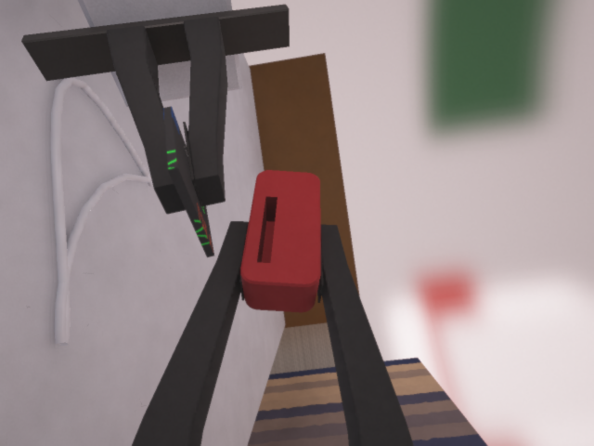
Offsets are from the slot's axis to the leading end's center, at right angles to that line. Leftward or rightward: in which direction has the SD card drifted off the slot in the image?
Leftward

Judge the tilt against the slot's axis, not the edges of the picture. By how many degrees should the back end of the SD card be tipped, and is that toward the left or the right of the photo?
5°, toward the right.

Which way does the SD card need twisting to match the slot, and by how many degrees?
Clockwise, 19°
